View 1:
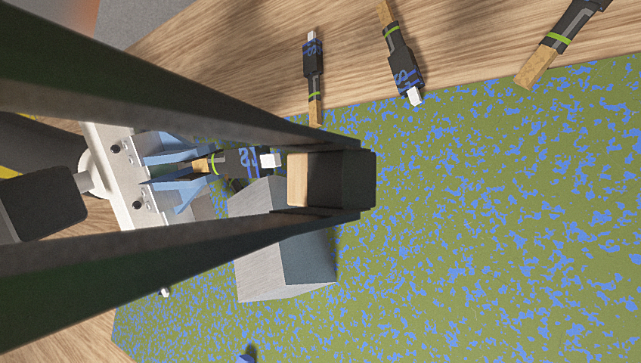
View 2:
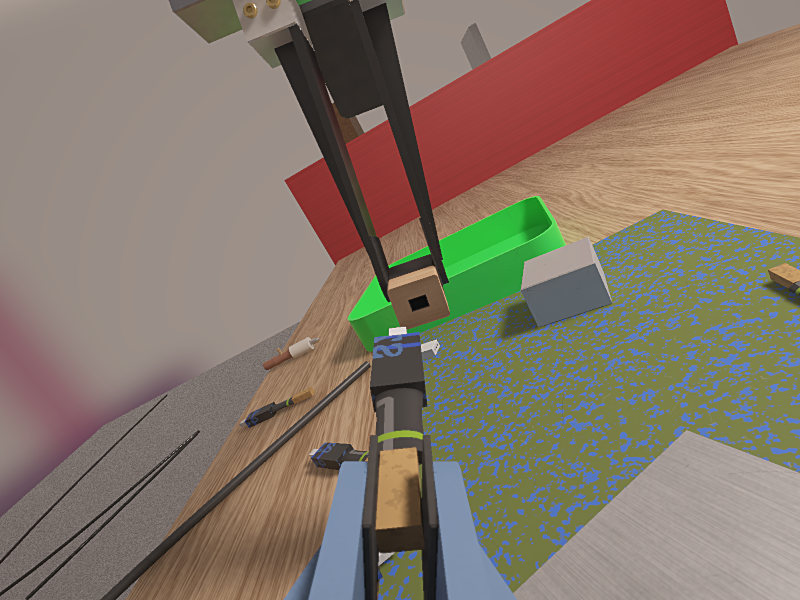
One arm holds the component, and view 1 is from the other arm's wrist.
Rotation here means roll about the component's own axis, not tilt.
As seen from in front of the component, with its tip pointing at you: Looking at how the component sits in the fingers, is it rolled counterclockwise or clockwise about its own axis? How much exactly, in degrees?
Clockwise, 7°
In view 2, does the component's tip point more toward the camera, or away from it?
Away
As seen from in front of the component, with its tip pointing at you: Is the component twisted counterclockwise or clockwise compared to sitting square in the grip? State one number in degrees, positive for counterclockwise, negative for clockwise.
-7
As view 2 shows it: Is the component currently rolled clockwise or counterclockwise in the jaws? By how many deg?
Counterclockwise, 7°
